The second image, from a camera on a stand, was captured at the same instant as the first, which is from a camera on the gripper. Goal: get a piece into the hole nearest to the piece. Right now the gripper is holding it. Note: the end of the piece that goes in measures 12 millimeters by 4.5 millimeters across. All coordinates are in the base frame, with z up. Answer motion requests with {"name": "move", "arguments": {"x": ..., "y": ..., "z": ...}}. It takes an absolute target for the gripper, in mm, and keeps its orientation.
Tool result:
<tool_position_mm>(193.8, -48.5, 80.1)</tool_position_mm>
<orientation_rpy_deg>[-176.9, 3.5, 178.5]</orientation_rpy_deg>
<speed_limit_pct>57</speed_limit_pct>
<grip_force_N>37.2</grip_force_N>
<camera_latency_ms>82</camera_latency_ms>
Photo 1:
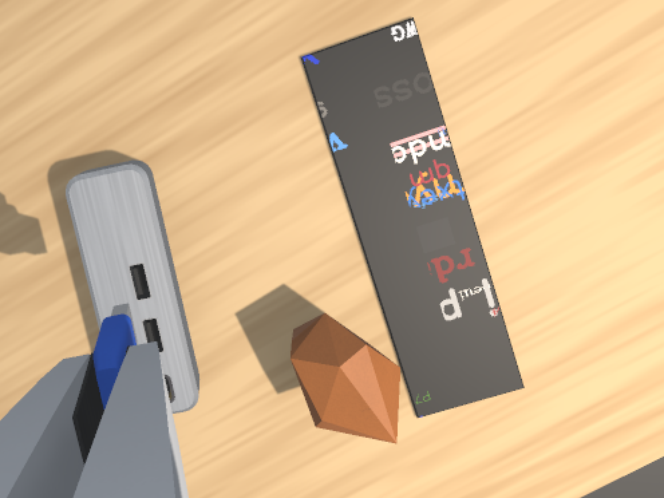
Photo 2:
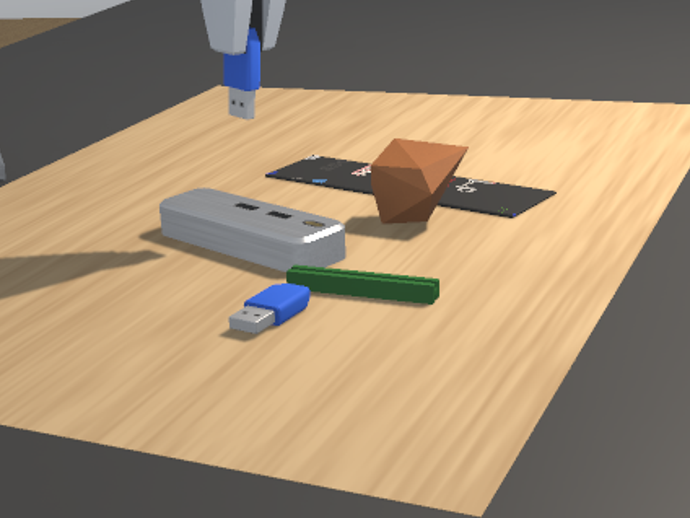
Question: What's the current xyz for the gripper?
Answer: (193.8, -48.5, 80.1)

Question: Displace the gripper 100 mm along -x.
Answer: {"name": "move", "arguments": {"x": 93.8, "y": -48.5, "z": 80.1}}
